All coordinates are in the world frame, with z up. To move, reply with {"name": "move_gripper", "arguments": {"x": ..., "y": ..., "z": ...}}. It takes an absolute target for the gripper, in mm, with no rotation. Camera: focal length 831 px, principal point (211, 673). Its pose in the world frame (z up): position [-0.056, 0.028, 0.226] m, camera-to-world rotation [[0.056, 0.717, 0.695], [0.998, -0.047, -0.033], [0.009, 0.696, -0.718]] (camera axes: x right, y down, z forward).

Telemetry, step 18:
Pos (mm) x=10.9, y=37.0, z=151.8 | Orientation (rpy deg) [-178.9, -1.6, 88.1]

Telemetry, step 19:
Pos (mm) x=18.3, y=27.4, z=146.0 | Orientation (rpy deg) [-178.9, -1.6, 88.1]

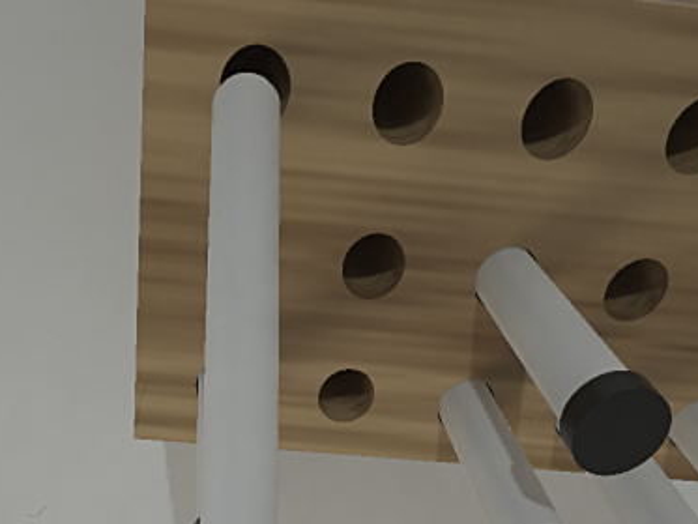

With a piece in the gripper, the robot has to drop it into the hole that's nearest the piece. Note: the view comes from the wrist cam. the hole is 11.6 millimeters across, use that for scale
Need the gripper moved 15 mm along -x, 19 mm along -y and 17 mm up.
{"name": "move_gripper", "arguments": {"x": 3.3, "y": 8.4, "z": 163.0}}
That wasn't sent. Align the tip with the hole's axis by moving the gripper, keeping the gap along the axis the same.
{"name": "move_gripper", "arguments": {"x": 17.3, "y": 29.0, "z": 146.0}}
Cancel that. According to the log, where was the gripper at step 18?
x=10.9, y=37.0, z=151.8
